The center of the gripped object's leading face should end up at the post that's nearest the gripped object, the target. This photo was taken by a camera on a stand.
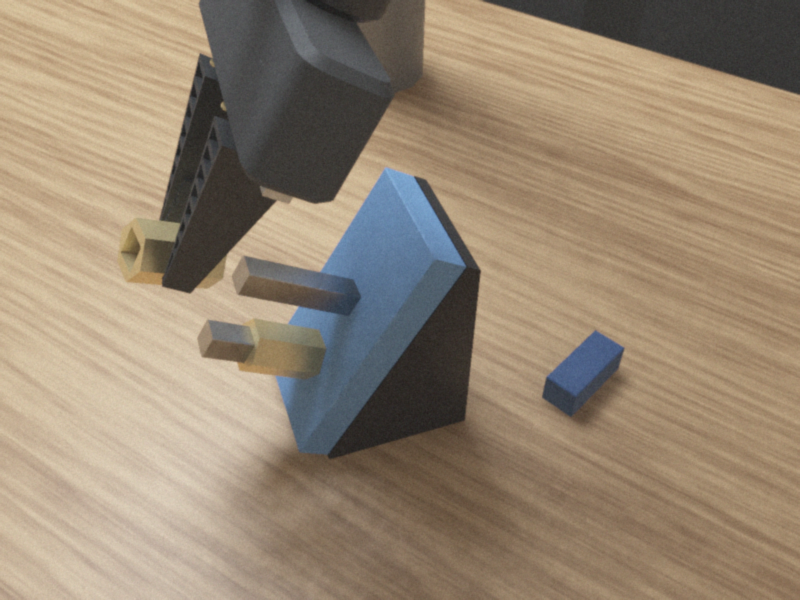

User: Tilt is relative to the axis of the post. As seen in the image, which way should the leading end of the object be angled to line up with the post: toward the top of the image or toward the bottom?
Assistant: bottom

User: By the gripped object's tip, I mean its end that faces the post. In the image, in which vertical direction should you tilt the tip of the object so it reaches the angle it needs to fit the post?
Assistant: Down

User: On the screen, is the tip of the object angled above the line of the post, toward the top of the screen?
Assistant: Yes

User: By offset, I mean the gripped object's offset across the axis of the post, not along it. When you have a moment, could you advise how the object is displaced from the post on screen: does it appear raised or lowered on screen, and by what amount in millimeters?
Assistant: Raised, 4.2 mm

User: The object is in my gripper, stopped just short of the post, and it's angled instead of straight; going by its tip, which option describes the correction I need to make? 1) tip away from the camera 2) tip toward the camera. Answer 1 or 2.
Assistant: 2

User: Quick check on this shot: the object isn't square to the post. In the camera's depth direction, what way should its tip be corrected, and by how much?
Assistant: Toward the camera, 7°

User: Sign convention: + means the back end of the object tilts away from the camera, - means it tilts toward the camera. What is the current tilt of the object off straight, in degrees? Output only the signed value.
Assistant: -7
